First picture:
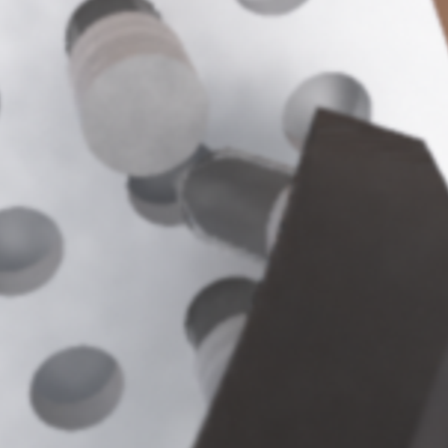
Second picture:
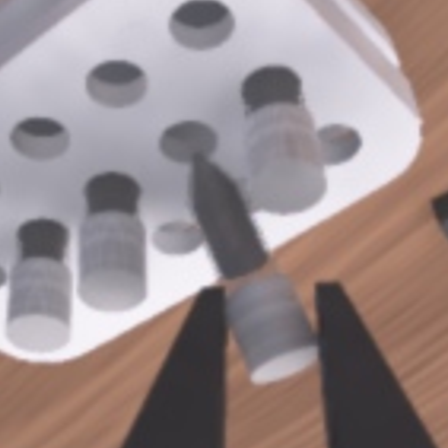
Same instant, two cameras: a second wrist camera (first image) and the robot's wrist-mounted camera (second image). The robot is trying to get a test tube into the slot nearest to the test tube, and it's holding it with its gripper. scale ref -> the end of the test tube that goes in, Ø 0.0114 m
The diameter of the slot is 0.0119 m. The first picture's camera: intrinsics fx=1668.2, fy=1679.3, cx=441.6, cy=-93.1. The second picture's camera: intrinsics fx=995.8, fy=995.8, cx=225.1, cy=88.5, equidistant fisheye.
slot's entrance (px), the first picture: x=174, y=182
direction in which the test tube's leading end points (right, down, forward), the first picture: [-0.59, -0.03, 0.81]

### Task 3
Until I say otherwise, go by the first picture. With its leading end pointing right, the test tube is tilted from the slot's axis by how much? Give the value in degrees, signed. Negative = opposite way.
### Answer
-21
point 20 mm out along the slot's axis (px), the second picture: x=194, y=217
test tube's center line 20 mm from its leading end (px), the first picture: x=265, y=211
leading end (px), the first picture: x=184, y=182
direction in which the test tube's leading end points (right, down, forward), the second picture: [-0.36, -0.77, 0.53]
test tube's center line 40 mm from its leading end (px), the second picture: x=272, y=331
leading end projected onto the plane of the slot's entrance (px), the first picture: x=180, y=173
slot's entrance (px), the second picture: x=188, y=142

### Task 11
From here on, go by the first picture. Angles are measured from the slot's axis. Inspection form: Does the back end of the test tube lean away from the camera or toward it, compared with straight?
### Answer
The back end leans 5° toward the camera.

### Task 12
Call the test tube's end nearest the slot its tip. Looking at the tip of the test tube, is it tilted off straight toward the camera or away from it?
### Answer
Away
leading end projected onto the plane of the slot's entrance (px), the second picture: x=195, y=143

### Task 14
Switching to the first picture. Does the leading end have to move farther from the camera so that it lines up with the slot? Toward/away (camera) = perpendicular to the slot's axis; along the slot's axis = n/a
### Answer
yes

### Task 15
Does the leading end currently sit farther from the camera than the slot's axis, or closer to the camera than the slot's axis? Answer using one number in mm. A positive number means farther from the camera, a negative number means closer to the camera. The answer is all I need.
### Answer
-0.8
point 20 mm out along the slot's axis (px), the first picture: x=202, y=252
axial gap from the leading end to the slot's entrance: 2.8 mm
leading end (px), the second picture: x=196, y=153
